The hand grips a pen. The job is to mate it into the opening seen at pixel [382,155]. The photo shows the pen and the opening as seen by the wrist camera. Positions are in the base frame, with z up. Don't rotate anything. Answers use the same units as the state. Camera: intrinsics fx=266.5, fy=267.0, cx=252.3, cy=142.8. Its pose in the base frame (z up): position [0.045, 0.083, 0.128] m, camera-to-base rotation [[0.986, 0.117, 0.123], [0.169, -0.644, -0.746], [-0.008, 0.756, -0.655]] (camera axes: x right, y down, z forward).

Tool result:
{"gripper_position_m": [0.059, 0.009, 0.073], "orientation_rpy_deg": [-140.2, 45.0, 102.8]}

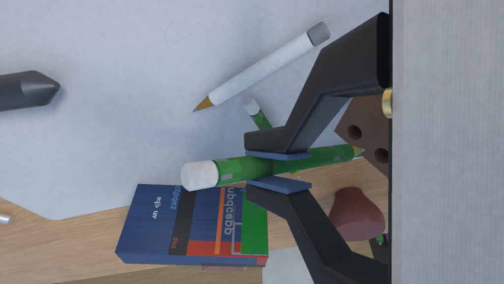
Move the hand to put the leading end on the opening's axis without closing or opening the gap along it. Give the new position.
[0.064, 0.007, 0.079]
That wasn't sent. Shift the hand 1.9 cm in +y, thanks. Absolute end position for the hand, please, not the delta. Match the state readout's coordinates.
[0.059, 0.028, 0.073]
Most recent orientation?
[-140.2, 45.0, 102.8]
